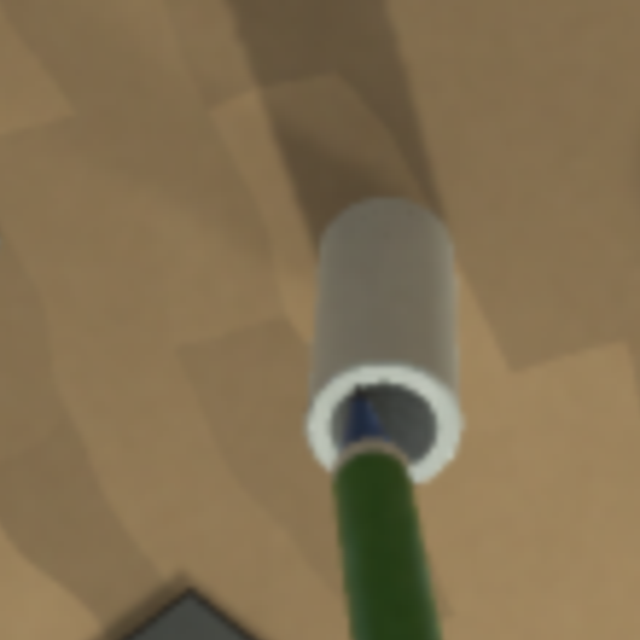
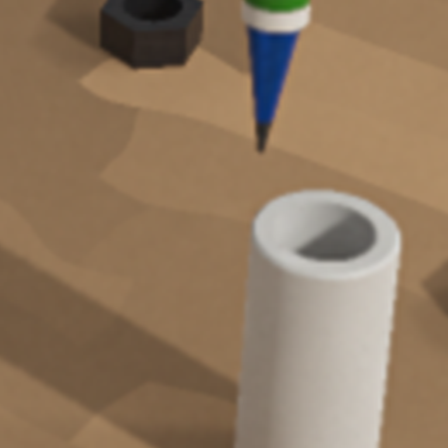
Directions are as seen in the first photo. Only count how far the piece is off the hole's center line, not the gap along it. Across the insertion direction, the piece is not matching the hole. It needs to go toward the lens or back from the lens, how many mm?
Back from the lens, 9 mm.
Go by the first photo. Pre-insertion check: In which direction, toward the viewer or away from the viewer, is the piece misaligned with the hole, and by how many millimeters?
Toward the viewer, 9 mm
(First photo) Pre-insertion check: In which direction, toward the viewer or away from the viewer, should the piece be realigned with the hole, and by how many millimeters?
Away from the viewer, 9 mm
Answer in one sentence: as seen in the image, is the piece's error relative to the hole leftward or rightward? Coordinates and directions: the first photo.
Its error is leftward.
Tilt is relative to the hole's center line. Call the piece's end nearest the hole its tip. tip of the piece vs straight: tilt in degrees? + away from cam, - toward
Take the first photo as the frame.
+5°
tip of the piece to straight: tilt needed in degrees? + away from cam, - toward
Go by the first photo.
-5°
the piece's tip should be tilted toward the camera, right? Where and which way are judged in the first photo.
yes
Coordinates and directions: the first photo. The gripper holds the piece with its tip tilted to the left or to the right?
The tip is tilted to the left.
